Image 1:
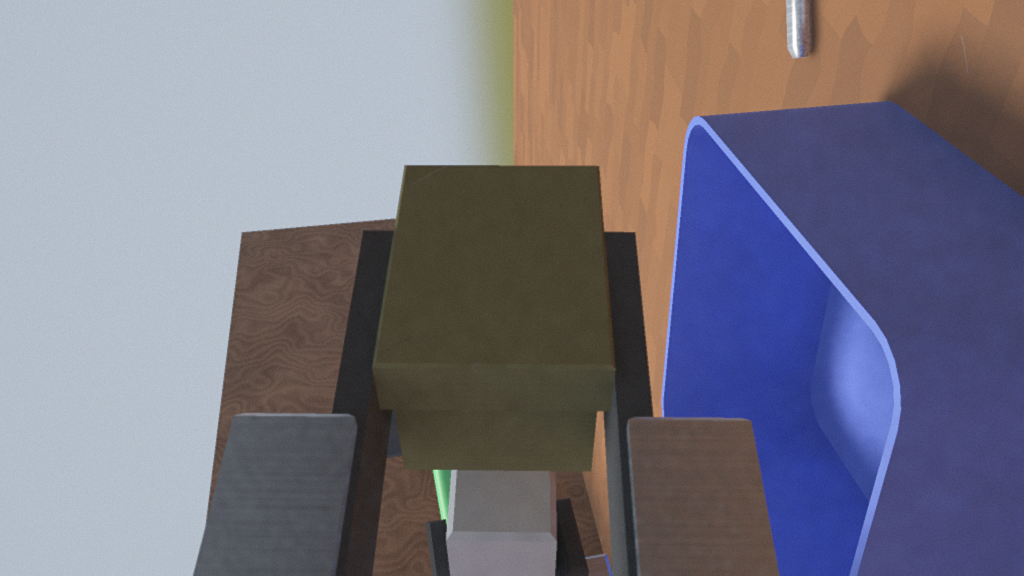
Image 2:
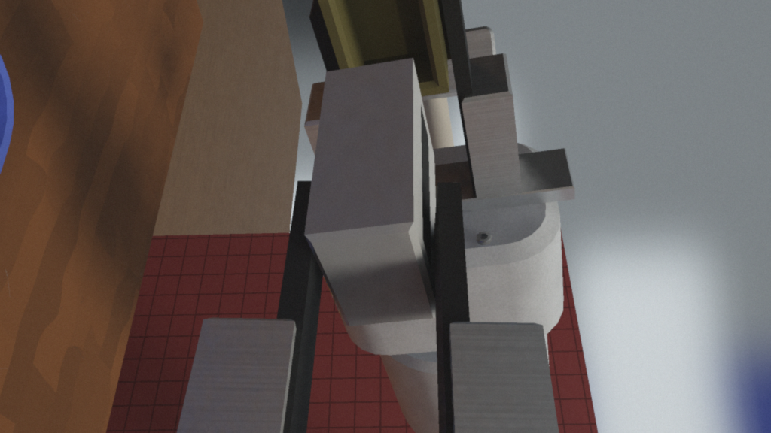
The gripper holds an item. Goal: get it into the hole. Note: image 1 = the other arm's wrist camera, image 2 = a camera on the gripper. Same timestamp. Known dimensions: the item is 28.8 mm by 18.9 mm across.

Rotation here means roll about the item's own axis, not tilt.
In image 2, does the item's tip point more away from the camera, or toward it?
Away
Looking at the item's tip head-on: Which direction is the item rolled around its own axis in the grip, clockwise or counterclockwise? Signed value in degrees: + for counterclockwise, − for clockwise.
-12
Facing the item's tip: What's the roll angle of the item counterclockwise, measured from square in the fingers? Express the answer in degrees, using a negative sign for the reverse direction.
-12
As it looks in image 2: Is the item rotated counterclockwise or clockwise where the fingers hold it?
Counterclockwise
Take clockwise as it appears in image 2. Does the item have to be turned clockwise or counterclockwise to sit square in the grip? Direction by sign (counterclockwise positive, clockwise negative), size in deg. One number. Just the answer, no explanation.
-12
